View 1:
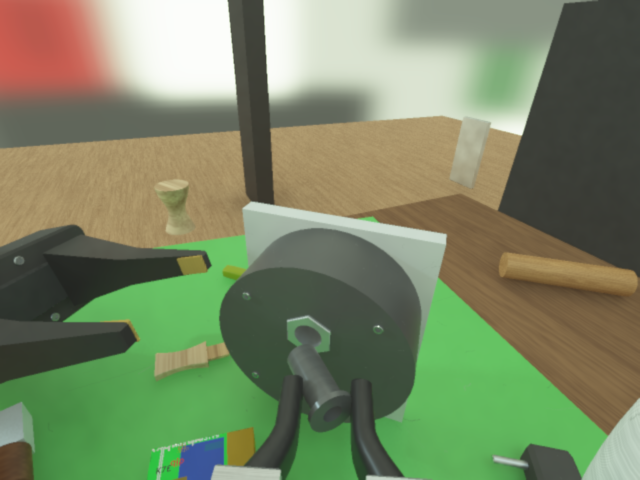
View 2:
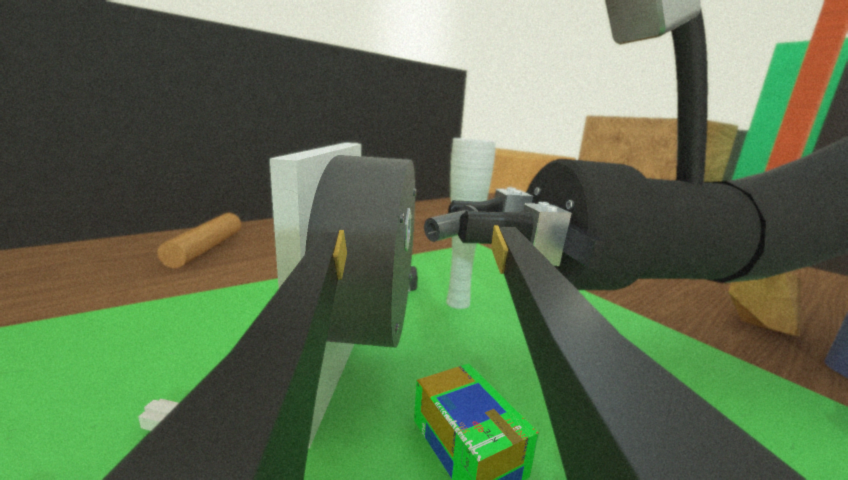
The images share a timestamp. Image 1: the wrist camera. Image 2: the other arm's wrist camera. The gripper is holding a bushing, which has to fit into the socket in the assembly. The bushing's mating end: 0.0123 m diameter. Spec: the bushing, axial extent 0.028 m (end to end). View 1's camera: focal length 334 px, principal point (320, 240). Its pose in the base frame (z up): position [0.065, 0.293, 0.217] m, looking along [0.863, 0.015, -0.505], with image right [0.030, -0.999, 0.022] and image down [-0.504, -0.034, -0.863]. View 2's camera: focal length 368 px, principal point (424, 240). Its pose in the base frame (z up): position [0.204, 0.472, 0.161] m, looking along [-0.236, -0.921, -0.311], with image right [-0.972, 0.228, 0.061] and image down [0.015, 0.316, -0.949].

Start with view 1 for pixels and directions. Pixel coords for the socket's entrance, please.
(307, 336)
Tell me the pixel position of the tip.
(301, 356)
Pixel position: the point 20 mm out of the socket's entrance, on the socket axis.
(289, 373)
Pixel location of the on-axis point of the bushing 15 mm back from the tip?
(317, 384)
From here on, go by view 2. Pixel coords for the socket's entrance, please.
(408, 230)
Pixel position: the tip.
(431, 229)
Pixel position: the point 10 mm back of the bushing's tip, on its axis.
(446, 226)
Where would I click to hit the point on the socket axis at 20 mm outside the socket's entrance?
(448, 233)
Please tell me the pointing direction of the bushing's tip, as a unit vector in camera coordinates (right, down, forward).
[-0.77, 0.20, -0.60]
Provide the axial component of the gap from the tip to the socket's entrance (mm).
11.3 mm
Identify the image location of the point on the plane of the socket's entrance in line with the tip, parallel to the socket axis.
(409, 228)
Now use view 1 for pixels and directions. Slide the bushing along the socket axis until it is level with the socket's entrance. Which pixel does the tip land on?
(311, 336)
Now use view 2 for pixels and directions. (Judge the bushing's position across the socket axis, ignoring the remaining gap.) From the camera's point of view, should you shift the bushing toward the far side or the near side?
The near side
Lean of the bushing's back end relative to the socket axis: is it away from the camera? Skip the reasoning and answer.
yes
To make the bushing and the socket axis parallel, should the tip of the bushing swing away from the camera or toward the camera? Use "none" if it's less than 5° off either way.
away
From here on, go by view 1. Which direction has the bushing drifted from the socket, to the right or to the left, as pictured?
It has drifted to the right.
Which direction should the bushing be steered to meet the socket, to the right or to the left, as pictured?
It should be steered to the left.
